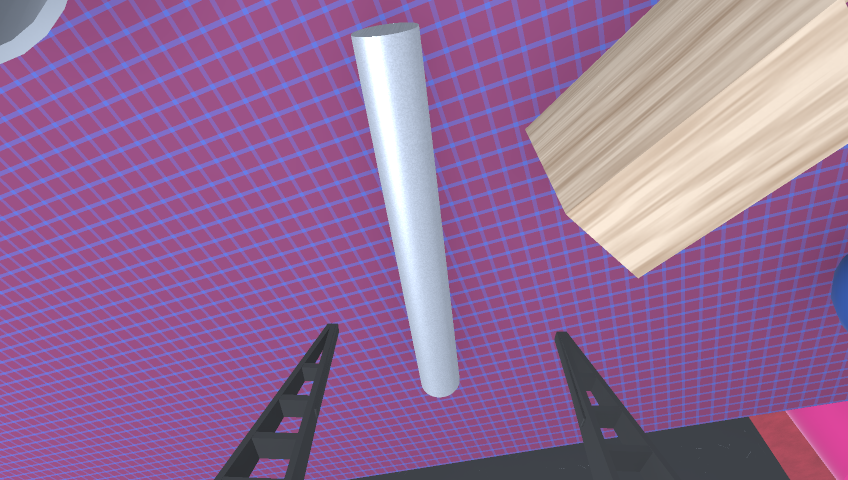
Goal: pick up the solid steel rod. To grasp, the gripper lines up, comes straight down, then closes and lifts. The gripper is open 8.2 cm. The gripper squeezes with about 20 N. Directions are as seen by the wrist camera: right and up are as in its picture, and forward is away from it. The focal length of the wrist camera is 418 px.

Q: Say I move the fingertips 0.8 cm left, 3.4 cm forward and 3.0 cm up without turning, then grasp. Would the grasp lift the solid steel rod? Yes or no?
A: Yes

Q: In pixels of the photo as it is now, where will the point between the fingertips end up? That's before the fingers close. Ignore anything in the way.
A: [426, 251]

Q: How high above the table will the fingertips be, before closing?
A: 0.9 cm
